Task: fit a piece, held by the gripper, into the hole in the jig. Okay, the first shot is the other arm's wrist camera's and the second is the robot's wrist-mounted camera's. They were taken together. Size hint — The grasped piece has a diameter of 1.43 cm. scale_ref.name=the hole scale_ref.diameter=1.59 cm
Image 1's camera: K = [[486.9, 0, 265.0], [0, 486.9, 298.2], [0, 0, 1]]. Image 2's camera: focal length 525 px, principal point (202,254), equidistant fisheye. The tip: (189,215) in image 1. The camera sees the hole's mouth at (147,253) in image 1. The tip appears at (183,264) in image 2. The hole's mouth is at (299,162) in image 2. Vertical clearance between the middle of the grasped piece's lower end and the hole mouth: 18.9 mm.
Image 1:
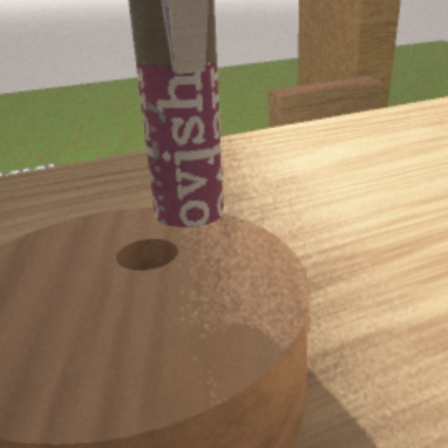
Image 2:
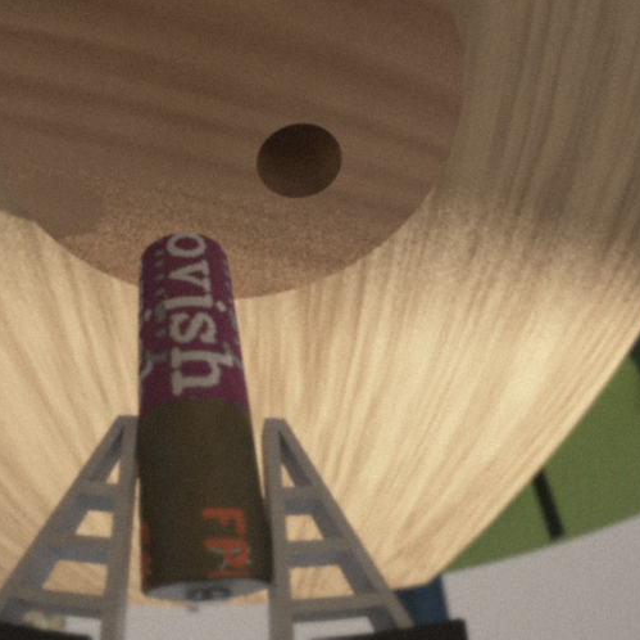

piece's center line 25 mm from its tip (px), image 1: (178,85)
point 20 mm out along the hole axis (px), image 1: (133,180)
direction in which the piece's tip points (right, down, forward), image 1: [0.00, 0.85, 0.52]
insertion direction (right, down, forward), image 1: [0.02, 0.81, 0.59]
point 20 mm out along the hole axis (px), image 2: (319,229)
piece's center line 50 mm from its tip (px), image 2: (208,592)
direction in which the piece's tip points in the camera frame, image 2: [-0.07, -0.68, 0.73]
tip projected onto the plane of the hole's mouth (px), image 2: (186,198)
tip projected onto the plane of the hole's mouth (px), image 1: (198,289)
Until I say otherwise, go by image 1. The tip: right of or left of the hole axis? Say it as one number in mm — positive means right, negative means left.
10.9
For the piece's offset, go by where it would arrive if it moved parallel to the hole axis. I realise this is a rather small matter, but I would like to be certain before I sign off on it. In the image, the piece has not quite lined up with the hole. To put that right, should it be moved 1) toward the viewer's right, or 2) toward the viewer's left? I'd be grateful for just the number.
2
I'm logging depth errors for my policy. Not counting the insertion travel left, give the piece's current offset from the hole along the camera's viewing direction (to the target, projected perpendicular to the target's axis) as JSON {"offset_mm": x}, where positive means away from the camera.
{"offset_mm": -19.4}
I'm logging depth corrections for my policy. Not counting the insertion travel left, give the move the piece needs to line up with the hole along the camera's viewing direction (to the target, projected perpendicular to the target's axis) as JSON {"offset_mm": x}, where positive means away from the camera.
{"offset_mm": 19.4}
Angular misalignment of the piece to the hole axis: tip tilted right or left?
left
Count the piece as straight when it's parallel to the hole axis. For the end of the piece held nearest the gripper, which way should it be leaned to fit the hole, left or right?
left
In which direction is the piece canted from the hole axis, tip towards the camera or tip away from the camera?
towards
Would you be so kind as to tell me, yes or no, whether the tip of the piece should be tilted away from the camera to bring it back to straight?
Yes
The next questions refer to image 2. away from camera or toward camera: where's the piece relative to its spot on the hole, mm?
away from camera, 4.9 mm
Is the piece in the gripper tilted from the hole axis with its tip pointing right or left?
left
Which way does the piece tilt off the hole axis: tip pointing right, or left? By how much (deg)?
left, 4°
